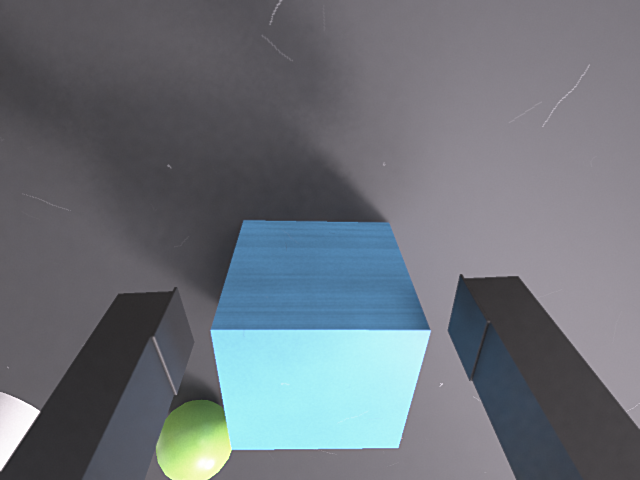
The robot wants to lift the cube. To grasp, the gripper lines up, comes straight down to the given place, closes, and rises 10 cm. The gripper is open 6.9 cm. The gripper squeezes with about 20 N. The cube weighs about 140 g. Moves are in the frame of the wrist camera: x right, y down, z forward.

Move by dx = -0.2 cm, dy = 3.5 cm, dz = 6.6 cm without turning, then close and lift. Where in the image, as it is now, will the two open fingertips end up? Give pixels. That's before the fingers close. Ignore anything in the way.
(237, 364) and (394, 357)

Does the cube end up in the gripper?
No.

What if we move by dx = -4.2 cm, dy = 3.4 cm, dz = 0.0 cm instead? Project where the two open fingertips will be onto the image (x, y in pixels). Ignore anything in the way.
(24, 445) and (292, 433)

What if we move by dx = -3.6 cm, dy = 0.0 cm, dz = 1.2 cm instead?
(79, 307) and (316, 296)

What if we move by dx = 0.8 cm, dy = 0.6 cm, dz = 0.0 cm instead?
(216, 340) and (482, 328)

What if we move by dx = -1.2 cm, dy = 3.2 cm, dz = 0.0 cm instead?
(141, 439) and (407, 427)

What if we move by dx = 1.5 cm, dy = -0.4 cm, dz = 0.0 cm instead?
(243, 300) and (509, 288)

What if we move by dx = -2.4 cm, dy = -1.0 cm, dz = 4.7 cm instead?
(169, 265) and (346, 258)

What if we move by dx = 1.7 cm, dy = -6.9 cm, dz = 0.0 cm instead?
(253, 48) and (519, 38)
